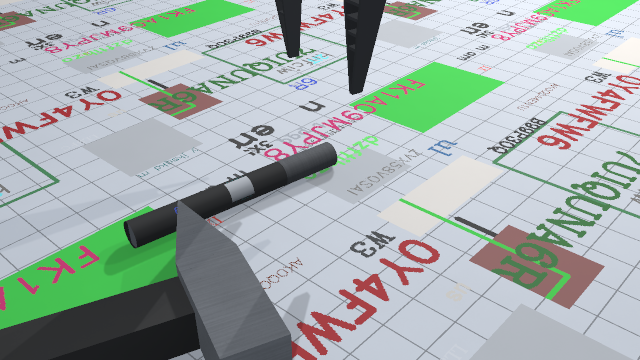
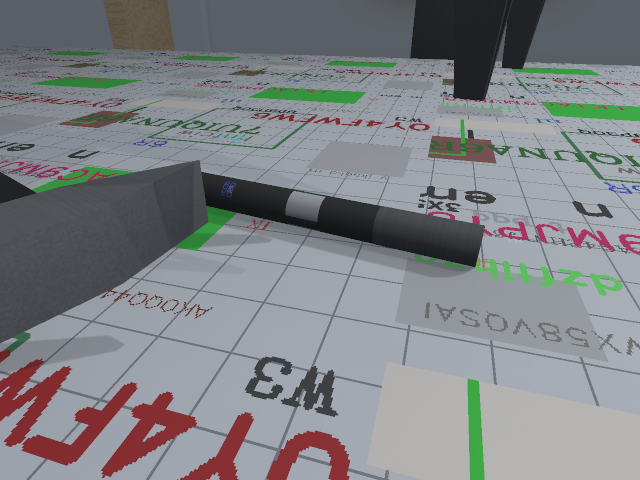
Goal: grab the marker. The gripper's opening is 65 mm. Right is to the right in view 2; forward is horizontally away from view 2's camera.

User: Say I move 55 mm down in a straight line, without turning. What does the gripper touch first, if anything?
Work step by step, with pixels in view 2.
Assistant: Path of the gripper's tip: (495, 80) to (463, 236)
Height above the table: 67 mm to 12 mm
Nothing is in the way.
Answer: Nothing
